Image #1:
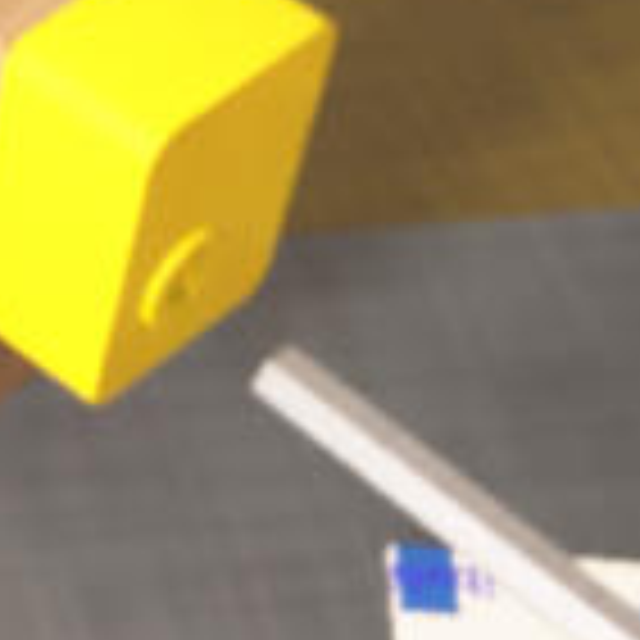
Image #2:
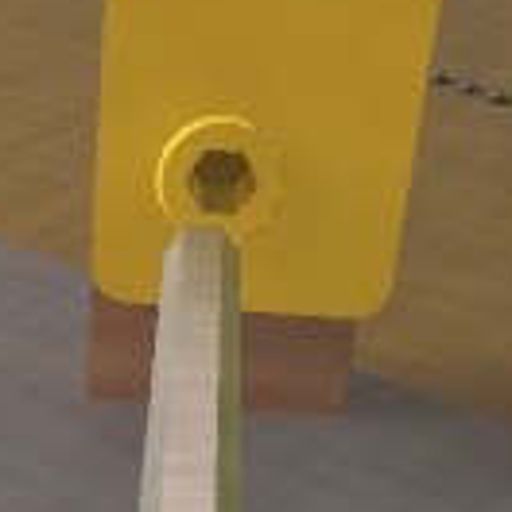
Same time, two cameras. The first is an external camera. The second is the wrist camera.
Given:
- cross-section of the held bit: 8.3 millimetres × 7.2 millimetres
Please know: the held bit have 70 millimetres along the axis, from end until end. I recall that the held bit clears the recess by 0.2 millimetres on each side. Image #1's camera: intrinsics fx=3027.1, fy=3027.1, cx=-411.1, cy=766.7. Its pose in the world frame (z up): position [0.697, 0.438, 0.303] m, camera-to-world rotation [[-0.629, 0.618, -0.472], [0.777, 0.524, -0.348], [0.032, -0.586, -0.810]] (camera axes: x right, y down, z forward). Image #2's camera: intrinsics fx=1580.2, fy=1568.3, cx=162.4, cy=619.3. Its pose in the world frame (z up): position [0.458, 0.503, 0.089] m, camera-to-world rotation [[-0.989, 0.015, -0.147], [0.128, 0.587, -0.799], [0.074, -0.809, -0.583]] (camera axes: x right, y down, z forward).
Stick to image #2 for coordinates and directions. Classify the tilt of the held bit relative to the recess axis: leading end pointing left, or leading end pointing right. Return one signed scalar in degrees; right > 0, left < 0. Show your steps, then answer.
Leading end at [202, 254]
30 mm back along its center line: [196, 385]
If it were straight, that would be at [206, 380]
The difference has a component of 10.8 px left
At about 10.78 px/mm, that's 10.8 / 10.78 = 1.0 mm
Its rear end leans asin(1.0 / 30) = 2° that way, so its leading end points right
So: +2
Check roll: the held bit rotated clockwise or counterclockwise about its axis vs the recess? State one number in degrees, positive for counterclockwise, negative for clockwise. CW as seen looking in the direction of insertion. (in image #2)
+4
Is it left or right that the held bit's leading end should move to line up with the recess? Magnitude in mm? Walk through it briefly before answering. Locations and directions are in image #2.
Leading end at [202, 254], recess at [221, 183]
Gap along the axis ≈ 16.3 mm
Pushed straight in, it lands at [201, 199]
Its miss has a component of 21.2 px left
Scale that way ≈ 8.62 px/mm
Offset = 21.2 / 8.62 = 2.5 mm
So: 2.5 mm right
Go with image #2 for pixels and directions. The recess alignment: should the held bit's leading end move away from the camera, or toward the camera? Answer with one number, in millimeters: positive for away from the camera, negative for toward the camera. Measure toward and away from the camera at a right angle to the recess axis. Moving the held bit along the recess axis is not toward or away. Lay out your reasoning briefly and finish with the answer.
Image #2: leading end at [202, 254], recess at [221, 183]
Image #1: leading end at [271, 369], recess at [188, 280]
Let g be the gap along the axis, d the offset away from image #2's camera, and s the offset to the right in image #2
s ≈ -2.5 mm
In image #2 it looks 7.3 mm out along the axis: 0.35 g + 0.94 d + 0.02 s = 7.3
In image #1 it looks 15.3 mm out along the axis: 0.93 g + 0.3 d + 0.21 s = 15.3
Solving: g = 16.5 mm, d = 1.7 mm
So: -1.7
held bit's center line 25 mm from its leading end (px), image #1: [422, 485]
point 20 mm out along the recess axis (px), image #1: [308, 365]
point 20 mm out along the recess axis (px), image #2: [225, 250]
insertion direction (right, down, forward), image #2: [0.01, -0.58, 0.81]
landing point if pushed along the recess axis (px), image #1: [174, 299]
